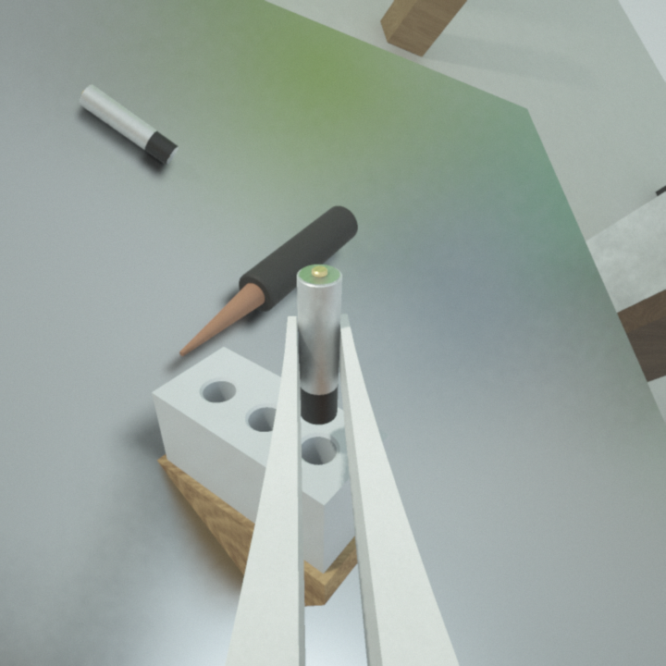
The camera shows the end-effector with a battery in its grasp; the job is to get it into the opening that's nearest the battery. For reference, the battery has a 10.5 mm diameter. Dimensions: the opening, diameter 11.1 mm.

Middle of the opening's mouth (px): [318, 448]
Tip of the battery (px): [318, 412]
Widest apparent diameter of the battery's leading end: 36 px
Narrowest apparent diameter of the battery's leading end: 25 px
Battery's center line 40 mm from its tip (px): [319, 289]
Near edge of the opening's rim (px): [318, 462]
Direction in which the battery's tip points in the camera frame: [-0.02, 0.81, 0.58]
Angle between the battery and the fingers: 94 deg
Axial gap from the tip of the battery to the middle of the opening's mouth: 14.4 mm
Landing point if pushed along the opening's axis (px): [318, 448]
